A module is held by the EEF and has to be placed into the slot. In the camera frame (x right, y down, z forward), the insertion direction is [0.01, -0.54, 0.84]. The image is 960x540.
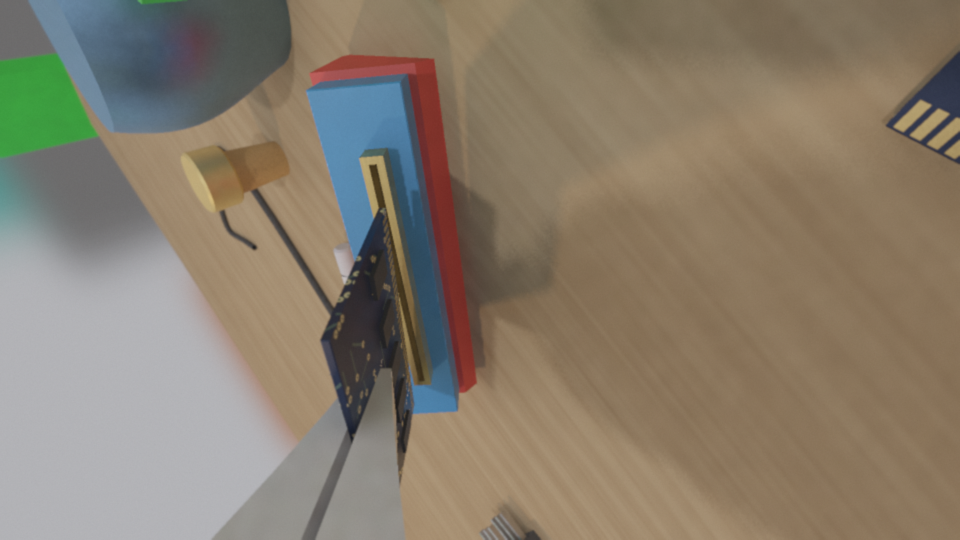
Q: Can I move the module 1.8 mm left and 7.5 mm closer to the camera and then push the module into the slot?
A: No. Tilt the module's tail end 4 degrees closer to the camera, pivoting on its leading end. Turn it 5 degrees counterclockwise, as seen from its tail end. Then make that move, and slide it straight in.
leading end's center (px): [399, 322]
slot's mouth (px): [401, 290]
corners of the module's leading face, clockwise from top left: [379, 213], [386, 213], [414, 400], [409, 400]
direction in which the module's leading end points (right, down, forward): [0.03, -0.59, 0.81]
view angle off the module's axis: 44 degrees
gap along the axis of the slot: 4.5 mm
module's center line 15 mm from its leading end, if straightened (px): [390, 361]
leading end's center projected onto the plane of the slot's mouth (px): [402, 312]
